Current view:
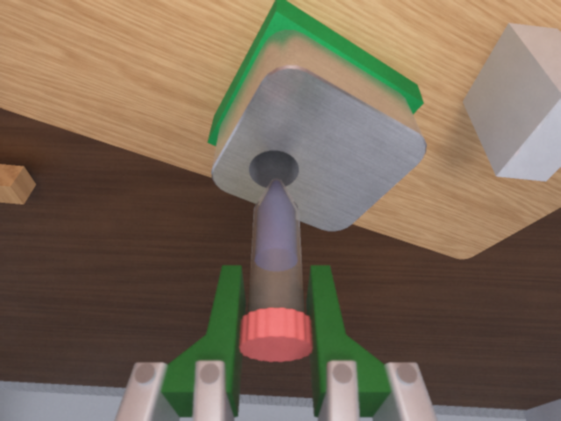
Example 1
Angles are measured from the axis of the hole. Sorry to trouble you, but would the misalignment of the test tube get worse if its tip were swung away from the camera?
No
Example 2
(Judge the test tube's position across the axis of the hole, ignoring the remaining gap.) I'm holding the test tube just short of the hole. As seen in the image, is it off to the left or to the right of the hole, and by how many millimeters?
To the right, 1 mm
